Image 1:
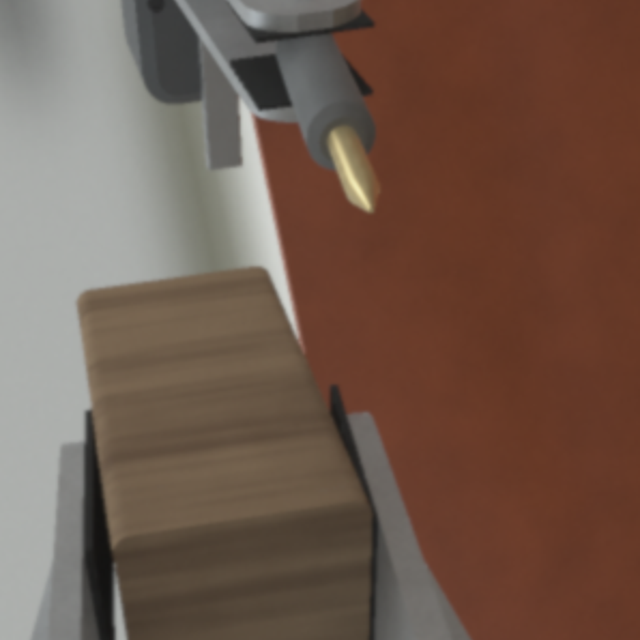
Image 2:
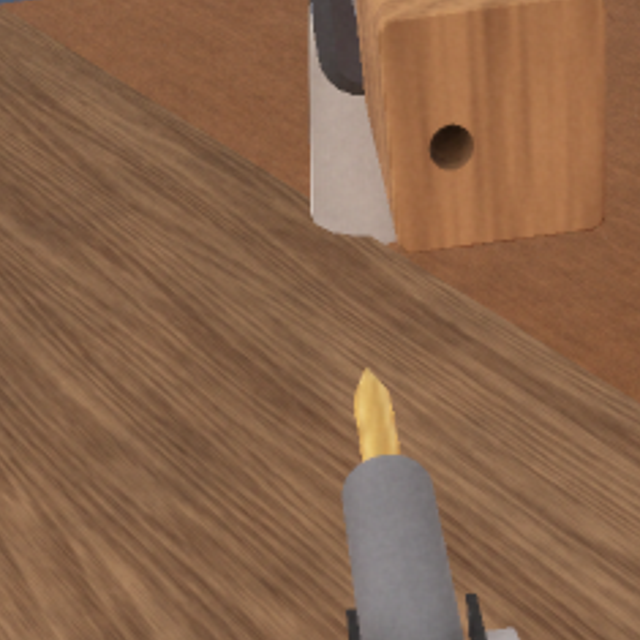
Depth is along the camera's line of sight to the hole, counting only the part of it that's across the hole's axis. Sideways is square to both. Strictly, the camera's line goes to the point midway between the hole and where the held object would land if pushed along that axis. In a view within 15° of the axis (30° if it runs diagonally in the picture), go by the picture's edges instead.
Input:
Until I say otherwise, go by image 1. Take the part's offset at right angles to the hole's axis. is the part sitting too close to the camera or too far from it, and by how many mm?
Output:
too close to the camera, 4 mm
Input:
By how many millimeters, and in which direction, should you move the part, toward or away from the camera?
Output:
4 mm away from the camera
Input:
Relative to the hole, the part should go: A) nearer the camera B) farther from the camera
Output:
B
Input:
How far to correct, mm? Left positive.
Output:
33 mm
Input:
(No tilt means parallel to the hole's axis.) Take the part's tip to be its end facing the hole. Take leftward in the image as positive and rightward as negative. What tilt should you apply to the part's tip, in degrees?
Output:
-5°
